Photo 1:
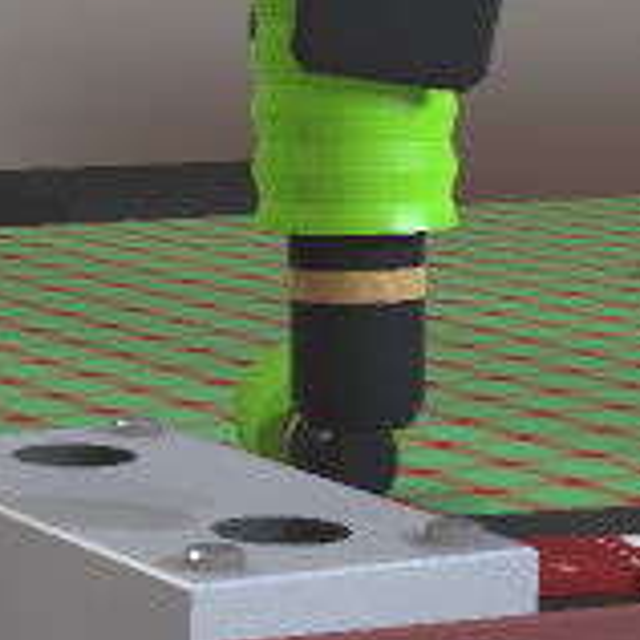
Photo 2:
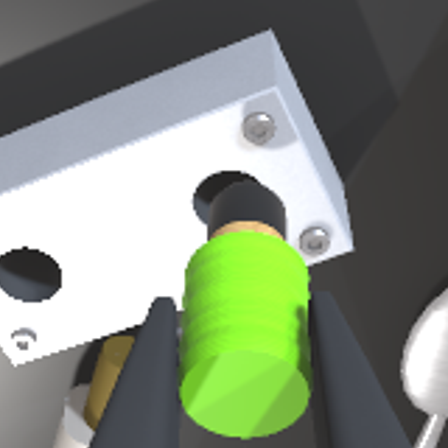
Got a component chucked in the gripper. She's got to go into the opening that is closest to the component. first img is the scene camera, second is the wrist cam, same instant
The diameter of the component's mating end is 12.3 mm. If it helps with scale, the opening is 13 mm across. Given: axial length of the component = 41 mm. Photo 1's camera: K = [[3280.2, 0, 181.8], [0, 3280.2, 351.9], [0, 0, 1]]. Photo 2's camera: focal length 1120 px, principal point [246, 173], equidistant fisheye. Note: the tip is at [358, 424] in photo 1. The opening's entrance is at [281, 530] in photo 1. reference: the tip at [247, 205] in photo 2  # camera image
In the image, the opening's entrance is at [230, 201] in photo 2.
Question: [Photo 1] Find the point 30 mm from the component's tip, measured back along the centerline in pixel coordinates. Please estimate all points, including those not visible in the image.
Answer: [354, 91]

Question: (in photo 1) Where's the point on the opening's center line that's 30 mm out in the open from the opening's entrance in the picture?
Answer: [290, 203]

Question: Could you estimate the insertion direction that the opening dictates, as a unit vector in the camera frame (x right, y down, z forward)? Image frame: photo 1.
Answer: [-0.02, 0.99, 0.16]

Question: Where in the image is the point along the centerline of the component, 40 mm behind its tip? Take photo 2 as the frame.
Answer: [244, 388]

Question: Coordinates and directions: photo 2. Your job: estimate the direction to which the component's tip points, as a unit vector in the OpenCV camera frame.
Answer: [0.01, -0.58, 0.81]

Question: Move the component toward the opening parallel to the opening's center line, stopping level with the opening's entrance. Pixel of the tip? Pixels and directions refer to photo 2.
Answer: [245, 170]

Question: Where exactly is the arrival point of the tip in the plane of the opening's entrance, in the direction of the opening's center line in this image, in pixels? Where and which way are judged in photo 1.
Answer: [355, 536]

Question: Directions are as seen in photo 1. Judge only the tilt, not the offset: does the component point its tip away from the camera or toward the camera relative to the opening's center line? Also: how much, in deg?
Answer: toward, 1.5 degrees

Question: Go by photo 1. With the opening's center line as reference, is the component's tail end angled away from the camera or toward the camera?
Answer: away

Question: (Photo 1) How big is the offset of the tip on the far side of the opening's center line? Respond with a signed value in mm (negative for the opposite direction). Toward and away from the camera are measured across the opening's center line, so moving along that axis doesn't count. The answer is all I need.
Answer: -2

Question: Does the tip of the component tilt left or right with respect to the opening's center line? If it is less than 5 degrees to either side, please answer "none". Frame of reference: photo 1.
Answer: none

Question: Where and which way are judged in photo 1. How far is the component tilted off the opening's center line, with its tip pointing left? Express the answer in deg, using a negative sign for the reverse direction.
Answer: -2.5

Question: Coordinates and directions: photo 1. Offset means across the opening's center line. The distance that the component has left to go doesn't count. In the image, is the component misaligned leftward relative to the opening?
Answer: No

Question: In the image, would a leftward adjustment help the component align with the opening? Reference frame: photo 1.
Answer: Yes

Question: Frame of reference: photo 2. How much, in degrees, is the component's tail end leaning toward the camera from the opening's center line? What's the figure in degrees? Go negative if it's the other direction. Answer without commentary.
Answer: -2.2

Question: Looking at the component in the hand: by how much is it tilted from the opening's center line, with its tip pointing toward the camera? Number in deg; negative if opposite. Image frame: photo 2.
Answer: +2.2
